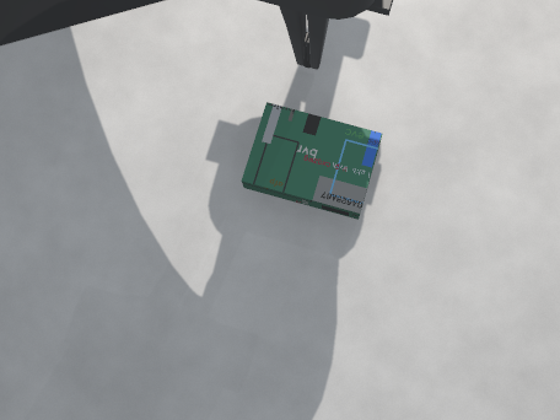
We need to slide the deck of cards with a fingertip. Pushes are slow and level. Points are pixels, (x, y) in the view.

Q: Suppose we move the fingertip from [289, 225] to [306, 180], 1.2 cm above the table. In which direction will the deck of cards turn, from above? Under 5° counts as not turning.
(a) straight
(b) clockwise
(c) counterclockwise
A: a
